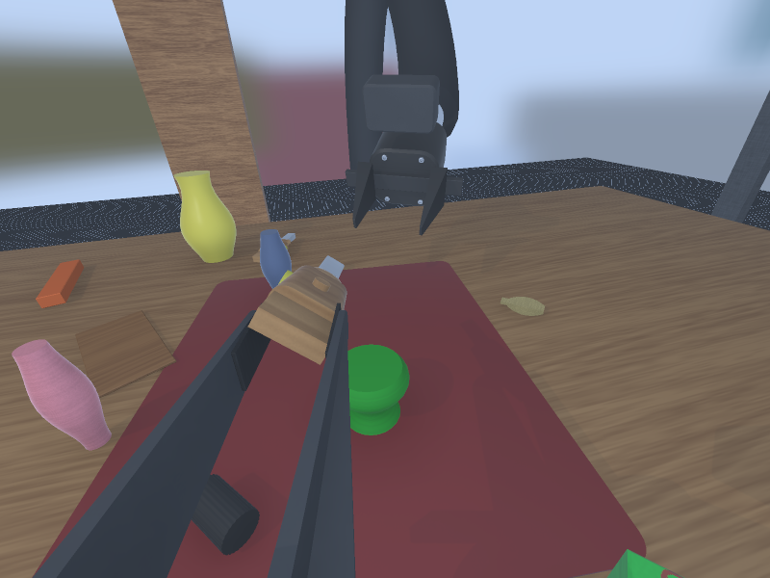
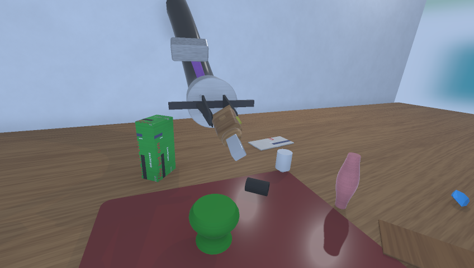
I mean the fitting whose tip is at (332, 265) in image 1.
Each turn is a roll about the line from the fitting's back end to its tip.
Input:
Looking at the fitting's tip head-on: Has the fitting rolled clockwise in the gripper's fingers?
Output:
no
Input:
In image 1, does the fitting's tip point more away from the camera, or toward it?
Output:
away
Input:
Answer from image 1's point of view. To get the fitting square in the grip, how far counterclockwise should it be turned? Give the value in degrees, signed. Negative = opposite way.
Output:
32
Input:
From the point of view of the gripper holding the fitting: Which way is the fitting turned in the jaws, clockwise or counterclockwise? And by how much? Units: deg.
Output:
clockwise, 32°
